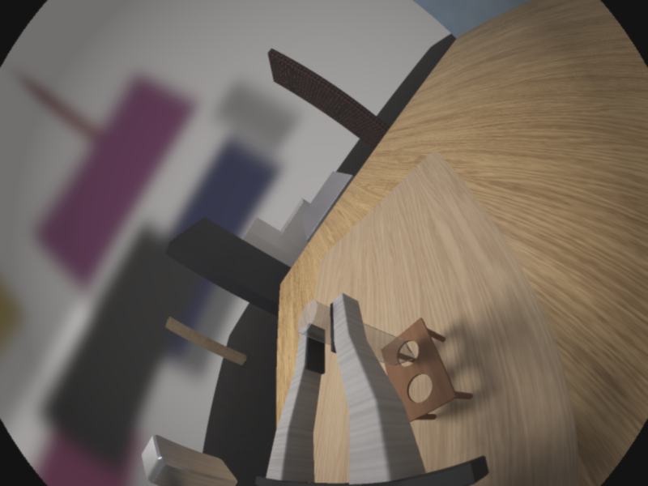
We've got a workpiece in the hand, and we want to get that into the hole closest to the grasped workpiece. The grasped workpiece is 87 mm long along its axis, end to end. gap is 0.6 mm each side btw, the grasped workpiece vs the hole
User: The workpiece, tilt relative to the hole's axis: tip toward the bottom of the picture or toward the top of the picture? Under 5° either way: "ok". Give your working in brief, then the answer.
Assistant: Tip at (411, 357)
50 mm back along its center line: (360, 338)
If it were straight, that would be at (360, 338)
The difference has a component of 0.7 px toward the bottom of the picture
At about 1.66 px/mm, that's 0.7 / 1.66 = 0.4 mm
Its tail end leans asin(0.4 / 50) = 0° that way
So: ok

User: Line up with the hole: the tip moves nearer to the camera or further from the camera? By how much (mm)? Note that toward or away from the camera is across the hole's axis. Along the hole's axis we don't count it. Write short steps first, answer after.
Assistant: Tip at (411, 357), hole at (407, 353)
Gap along the axis ≈ 1.1 mm
Pushed straight in, it lands at (412, 357)
Its miss has a component of 6.3 px nearer to the camera
Scale that way ≈ 1.0 px/mm
Offset = 6.3 / 1.0 = 6.3 mm
So: Further, 6.3 mm

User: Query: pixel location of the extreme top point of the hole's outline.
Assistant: (412, 340)

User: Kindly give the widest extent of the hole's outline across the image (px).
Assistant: 27 px

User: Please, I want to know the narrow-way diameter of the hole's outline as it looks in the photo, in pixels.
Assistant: 20 px

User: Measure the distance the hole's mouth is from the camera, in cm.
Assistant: 17.9 cm

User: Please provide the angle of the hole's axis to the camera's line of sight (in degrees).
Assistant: 41°

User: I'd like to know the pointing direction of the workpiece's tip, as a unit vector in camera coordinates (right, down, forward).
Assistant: [0.82, 0.49, 0.29]

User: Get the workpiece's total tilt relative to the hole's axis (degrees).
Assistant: 1°
